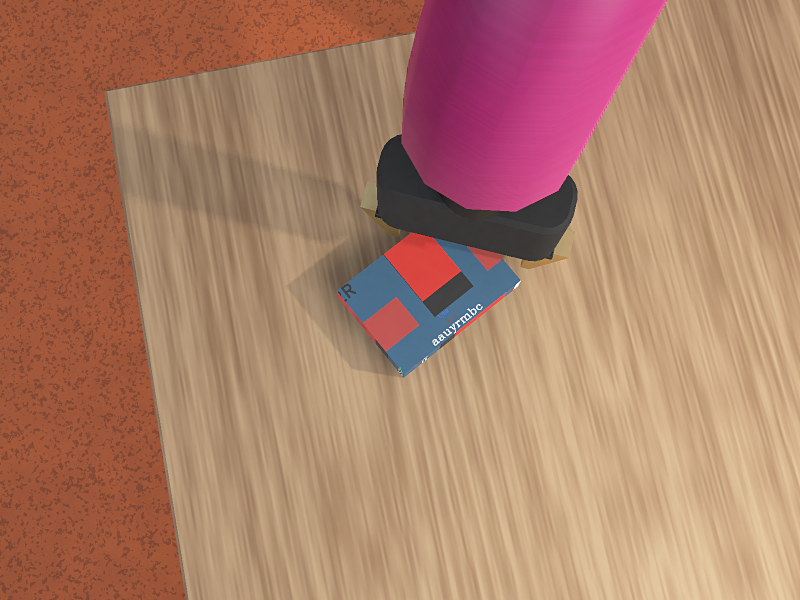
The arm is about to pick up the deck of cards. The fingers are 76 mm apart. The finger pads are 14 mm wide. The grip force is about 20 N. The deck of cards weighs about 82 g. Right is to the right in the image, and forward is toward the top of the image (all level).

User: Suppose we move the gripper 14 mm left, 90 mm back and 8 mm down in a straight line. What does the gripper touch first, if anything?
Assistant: The deck of cards
